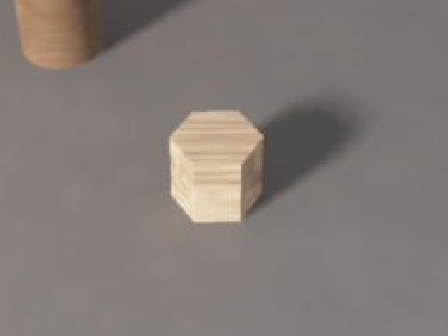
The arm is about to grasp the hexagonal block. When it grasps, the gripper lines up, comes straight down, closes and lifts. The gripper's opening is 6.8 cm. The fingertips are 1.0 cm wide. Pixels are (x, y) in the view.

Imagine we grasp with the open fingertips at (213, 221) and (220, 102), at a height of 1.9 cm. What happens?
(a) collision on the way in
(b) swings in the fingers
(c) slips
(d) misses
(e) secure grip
e
